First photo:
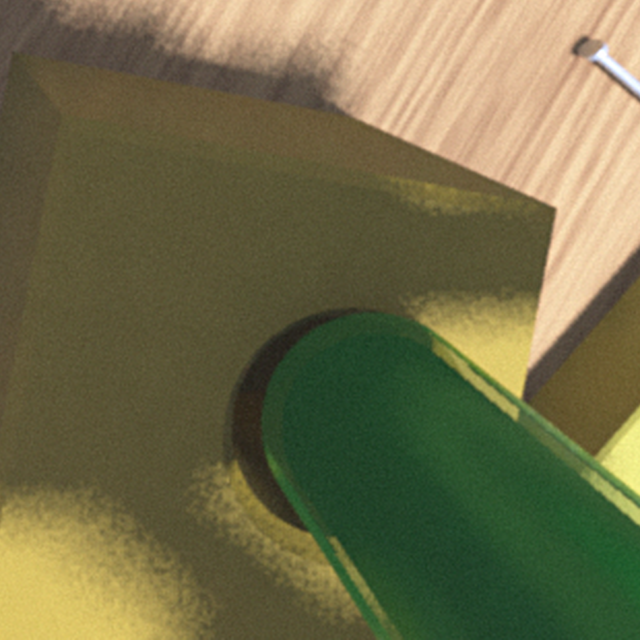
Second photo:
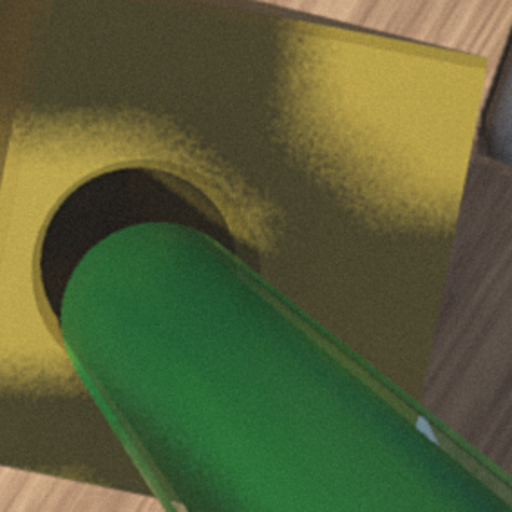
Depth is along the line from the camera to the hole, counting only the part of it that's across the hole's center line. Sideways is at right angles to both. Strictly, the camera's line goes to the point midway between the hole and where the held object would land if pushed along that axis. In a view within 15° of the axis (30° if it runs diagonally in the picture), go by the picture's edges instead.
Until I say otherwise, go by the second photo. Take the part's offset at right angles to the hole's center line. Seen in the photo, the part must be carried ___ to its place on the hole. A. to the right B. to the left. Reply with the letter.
A
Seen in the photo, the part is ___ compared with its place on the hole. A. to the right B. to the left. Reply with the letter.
B
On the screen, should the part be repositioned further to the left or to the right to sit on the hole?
It should be repositioned further to the right.
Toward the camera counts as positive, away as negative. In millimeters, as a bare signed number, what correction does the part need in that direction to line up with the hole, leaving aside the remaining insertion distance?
2.7
